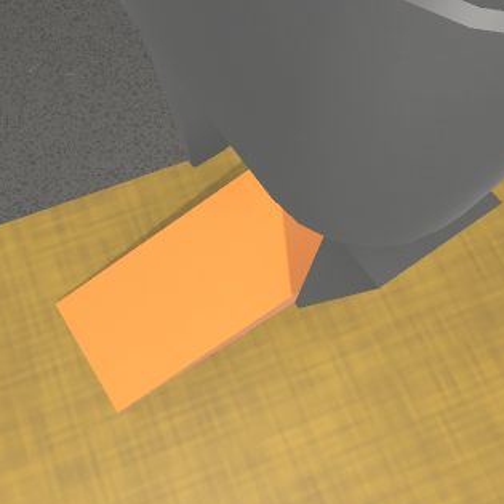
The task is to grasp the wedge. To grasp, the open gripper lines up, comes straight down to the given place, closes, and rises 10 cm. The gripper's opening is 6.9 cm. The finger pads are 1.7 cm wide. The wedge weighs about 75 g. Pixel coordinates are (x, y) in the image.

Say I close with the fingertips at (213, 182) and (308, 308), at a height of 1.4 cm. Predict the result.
It's held firmly, and lifts cleanly.
